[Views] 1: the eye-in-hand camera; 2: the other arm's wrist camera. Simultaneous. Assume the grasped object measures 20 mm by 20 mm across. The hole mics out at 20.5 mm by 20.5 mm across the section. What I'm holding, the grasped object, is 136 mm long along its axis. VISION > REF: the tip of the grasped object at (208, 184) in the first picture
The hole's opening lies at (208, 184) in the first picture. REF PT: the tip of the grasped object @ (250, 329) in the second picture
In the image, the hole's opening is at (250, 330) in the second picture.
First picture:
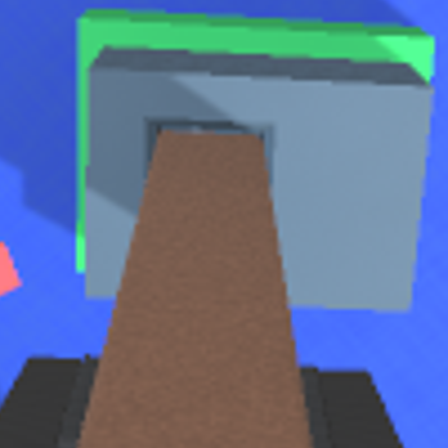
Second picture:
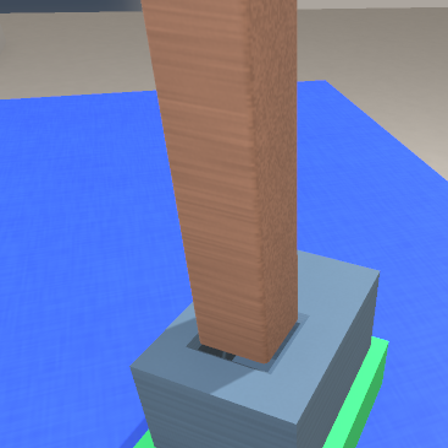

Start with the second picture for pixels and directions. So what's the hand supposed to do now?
It's lined up and straight, so push it straight in.
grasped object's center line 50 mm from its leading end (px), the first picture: (204, 263)
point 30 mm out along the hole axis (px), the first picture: (206, 226)
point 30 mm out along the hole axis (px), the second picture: (242, 233)
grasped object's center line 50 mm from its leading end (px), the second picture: (235, 147)
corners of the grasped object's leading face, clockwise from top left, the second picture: (236, 298), (299, 317), (266, 365), (197, 342)
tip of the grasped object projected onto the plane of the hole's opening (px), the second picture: (250, 330)
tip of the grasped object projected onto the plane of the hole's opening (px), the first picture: (208, 184)
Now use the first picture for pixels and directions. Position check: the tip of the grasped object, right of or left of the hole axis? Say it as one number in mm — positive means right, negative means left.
0.0
